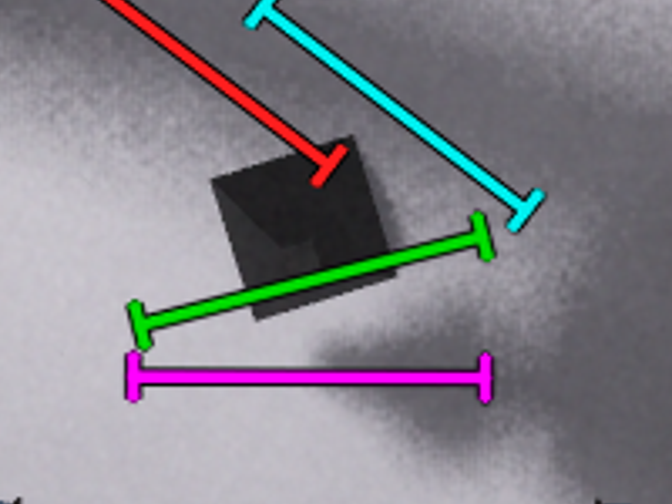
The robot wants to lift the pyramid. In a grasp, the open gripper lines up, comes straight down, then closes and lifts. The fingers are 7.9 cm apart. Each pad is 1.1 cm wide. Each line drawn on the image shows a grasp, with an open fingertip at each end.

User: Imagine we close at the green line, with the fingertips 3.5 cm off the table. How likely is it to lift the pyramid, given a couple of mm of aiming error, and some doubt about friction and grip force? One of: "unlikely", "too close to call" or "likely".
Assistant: likely
